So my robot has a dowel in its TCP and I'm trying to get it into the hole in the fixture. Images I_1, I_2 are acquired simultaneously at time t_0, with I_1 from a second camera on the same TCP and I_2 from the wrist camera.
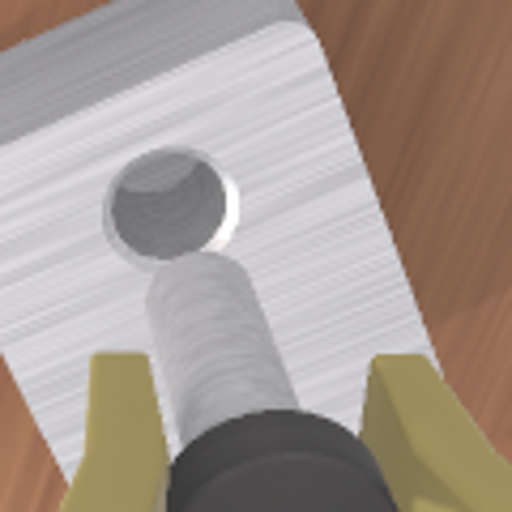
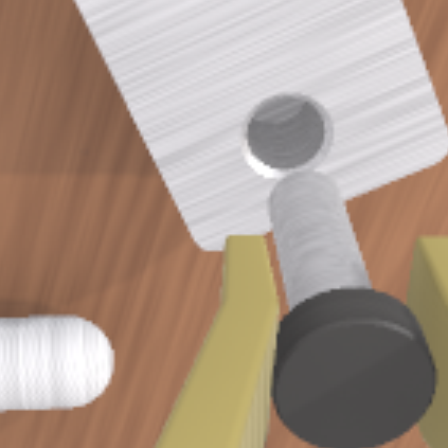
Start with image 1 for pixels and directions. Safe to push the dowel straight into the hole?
Yes. It's lined up and straight, so guide it straight in.
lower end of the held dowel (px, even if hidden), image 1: (197, 295)
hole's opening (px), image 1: (170, 211)
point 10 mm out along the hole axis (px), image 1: (180, 244)
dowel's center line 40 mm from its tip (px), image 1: (256, 474)
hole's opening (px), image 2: (286, 137)
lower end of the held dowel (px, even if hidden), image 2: (303, 199)
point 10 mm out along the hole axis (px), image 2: (293, 159)
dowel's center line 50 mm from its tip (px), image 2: (349, 368)
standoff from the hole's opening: 25.2 mm
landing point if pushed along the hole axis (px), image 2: (286, 138)
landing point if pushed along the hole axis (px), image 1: (171, 208)
